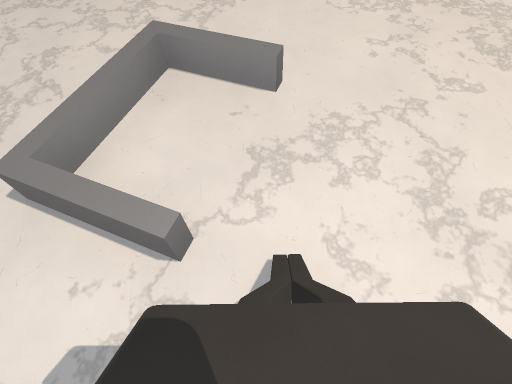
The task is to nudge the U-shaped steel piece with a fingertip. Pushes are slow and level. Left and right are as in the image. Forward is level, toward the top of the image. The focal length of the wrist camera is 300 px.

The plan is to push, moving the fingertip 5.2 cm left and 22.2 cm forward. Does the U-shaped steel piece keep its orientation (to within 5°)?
No.

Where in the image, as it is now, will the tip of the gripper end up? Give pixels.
[218, 36]

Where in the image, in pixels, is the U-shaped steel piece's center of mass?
[141, 110]
